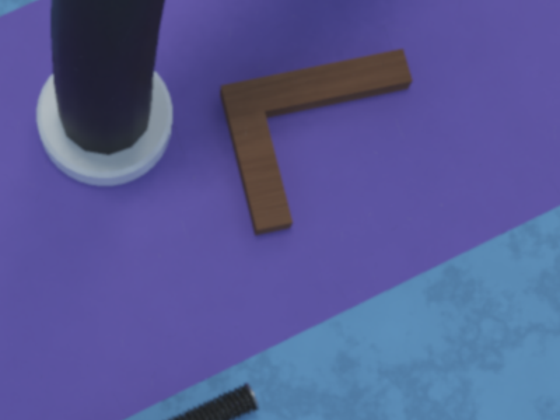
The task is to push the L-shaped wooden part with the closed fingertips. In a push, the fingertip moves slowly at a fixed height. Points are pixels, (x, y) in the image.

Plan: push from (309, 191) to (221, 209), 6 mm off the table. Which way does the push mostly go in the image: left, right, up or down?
left

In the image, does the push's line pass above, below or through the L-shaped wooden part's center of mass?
Below it

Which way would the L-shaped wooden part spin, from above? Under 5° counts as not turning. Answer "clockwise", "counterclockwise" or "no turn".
clockwise
